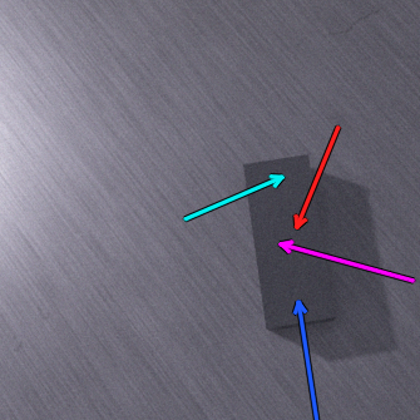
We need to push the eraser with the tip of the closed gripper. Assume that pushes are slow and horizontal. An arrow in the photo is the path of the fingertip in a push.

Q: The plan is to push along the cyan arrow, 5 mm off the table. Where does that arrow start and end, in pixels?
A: From (185, 218) to (282, 177)

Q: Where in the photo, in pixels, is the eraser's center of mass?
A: (289, 242)

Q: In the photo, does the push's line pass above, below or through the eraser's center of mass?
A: Above it

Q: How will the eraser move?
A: It slides, and turns clockwise by about 35° (seen from above).
